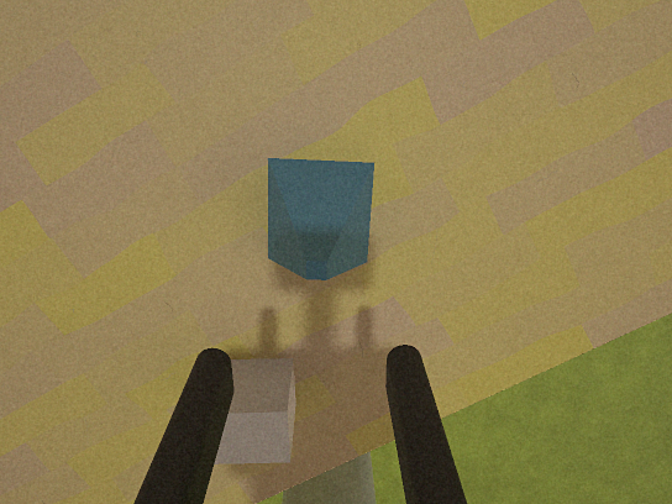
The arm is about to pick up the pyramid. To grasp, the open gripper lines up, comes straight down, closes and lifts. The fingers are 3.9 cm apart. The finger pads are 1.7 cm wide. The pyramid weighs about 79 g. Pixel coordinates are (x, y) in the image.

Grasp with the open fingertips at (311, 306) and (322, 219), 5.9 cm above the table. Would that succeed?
Yes.
